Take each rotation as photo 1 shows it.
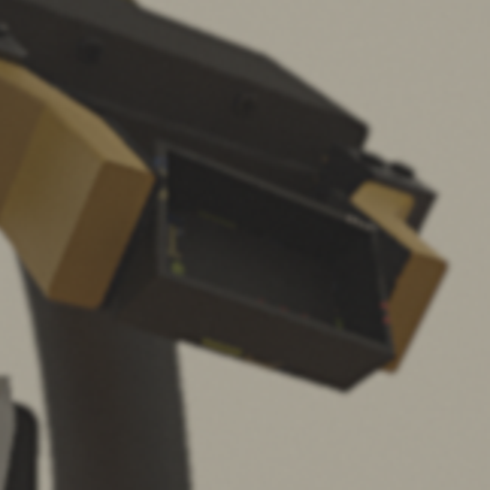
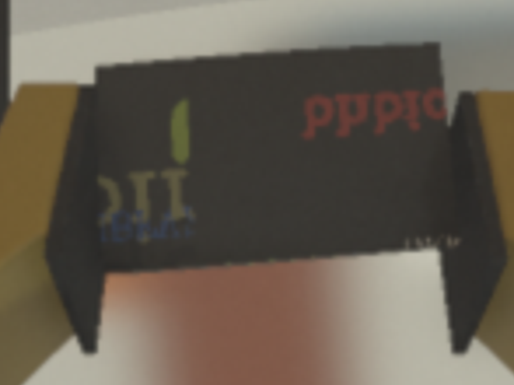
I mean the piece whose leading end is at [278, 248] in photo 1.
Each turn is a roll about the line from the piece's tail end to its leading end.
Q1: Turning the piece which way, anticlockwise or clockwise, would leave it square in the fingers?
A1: anticlockwise
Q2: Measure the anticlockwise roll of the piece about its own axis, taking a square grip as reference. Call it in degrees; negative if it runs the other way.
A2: -5
